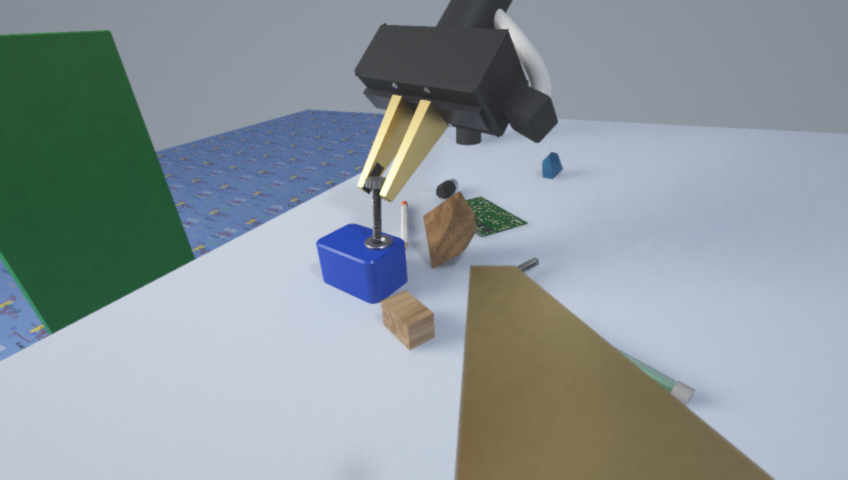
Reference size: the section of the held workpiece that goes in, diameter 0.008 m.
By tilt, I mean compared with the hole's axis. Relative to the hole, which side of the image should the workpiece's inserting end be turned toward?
Right

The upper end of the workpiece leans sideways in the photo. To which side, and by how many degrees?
Right, 6°

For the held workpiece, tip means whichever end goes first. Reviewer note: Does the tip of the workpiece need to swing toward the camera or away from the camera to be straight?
The tip needs to swing 7° away from the camera.

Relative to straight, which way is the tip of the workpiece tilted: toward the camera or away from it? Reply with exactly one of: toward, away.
toward

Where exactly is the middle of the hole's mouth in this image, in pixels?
(378, 240)

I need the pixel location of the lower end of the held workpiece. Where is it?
(377, 238)

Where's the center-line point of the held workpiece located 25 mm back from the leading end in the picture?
(377, 209)

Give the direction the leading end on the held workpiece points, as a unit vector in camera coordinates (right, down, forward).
[-0.03, 0.93, 0.36]

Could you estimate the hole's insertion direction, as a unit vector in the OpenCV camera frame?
[0.06, 0.88, 0.48]

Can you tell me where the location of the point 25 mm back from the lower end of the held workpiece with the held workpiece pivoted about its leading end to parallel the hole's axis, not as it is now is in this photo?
(374, 211)
